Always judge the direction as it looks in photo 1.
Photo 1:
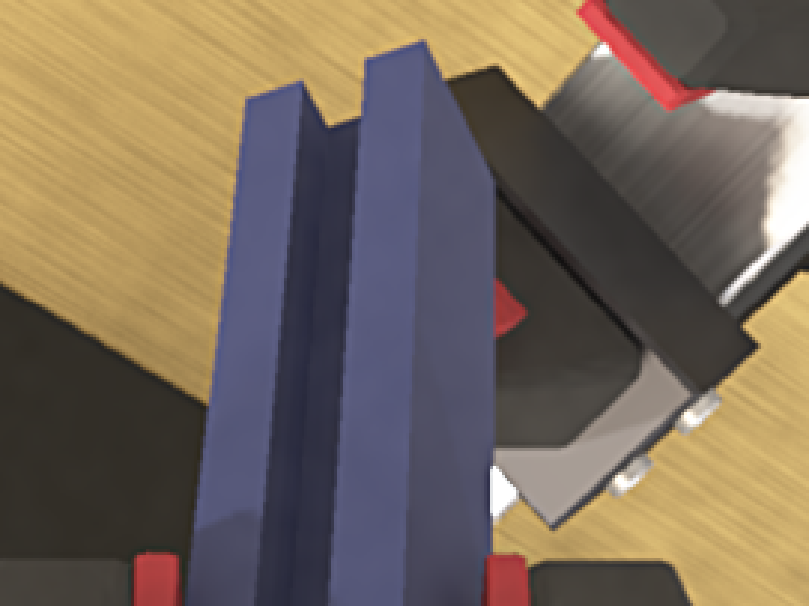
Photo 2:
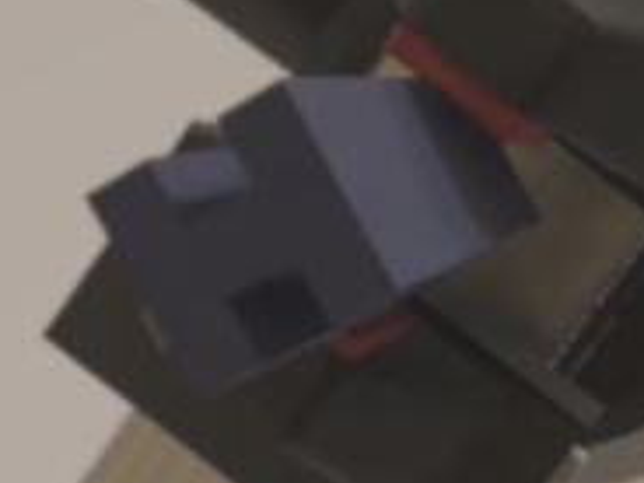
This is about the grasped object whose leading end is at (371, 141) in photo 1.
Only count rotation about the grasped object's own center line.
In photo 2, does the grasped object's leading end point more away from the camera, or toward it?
toward

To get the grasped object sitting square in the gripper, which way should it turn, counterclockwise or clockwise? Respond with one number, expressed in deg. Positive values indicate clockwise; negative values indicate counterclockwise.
24
